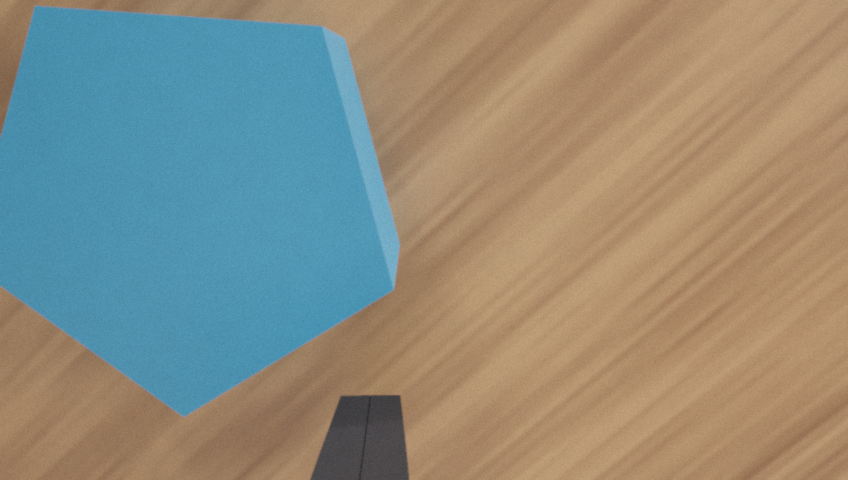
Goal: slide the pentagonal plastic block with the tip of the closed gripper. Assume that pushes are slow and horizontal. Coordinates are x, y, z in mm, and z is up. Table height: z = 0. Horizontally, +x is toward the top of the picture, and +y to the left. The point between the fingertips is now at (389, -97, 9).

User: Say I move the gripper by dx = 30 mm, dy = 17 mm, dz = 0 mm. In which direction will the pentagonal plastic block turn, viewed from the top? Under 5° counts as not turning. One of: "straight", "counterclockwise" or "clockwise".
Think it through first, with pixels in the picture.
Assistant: The push goes from (372, 420) to (274, 269).
In the picture, it goes mostly up.
The center of mass is at (211, 192). Projected to the push's height, it's at (221, 187).
The push's line passes through the center of mass.
Pushing up, through the center of mass, slides it with almost no turn.
Answer: straight
